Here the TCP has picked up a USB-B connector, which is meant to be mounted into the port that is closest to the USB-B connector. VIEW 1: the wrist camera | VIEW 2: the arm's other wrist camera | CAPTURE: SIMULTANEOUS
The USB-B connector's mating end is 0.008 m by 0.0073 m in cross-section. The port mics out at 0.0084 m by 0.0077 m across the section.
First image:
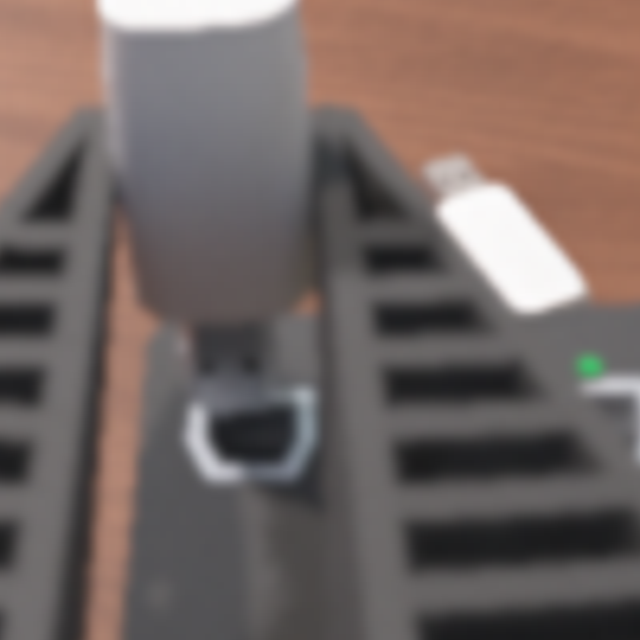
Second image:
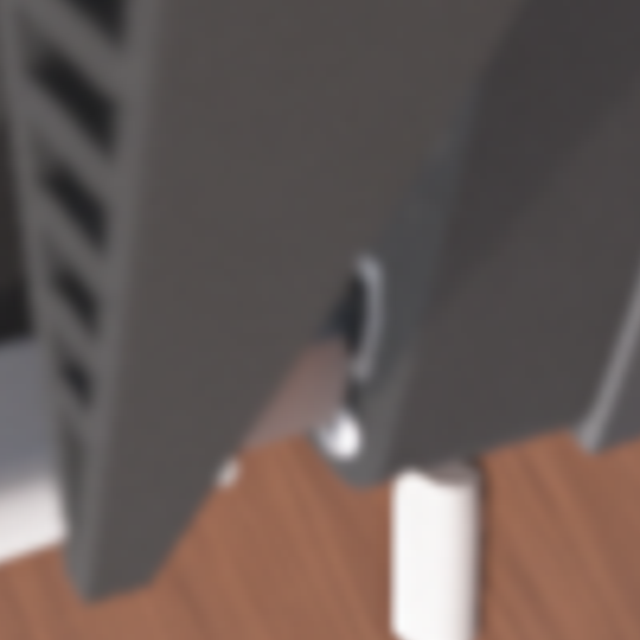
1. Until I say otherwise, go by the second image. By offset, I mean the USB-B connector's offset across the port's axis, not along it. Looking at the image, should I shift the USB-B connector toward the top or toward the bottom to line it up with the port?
Shift it toward the top of the image.

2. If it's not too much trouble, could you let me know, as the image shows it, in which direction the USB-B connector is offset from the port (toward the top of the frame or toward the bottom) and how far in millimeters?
Toward the bottom of the frame, 4.1 mm

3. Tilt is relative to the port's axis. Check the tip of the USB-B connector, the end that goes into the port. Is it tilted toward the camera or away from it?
Away from it

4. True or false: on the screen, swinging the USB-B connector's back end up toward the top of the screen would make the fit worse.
False

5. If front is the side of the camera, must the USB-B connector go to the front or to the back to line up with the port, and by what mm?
To the front, 1.4 mm.

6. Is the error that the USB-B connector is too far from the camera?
Yes

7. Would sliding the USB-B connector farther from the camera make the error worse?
Yes
